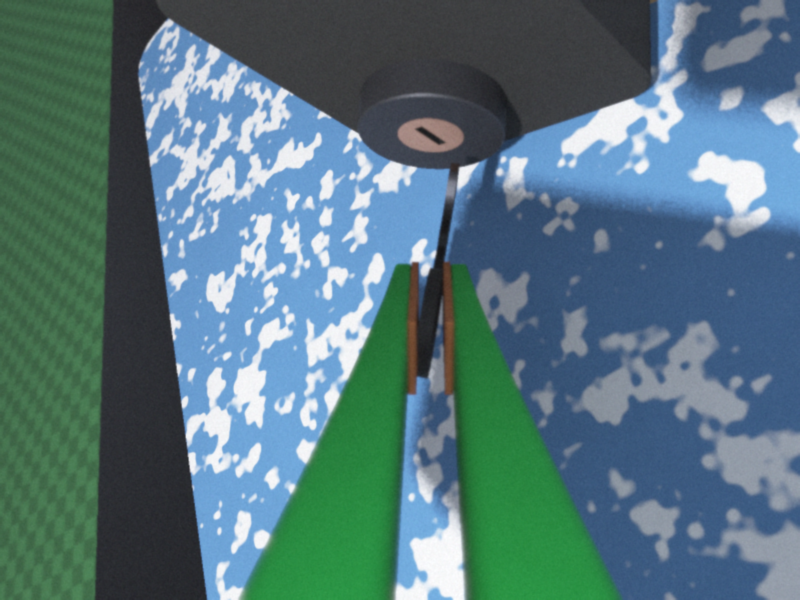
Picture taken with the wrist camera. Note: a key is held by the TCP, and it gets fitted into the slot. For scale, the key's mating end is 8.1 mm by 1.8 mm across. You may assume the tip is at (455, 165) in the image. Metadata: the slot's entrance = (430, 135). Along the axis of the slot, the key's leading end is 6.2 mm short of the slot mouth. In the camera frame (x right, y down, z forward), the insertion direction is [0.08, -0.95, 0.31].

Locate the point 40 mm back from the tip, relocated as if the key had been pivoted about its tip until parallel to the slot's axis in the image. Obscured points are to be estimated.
(443, 347)

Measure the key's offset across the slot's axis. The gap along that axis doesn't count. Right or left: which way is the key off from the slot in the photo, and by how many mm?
Right, 5.7 mm

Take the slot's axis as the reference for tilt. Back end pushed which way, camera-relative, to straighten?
Toward the camera.

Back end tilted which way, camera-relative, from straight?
Away from the camera.

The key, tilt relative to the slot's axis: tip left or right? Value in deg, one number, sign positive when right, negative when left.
5

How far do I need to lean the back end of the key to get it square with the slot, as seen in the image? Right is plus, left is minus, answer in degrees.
5°

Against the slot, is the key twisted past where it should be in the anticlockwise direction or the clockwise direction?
clockwise

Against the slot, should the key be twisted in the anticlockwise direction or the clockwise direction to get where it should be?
anticlockwise

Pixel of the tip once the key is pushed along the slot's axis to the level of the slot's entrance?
(457, 139)

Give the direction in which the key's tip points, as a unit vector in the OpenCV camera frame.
[0.17, -0.96, 0.23]
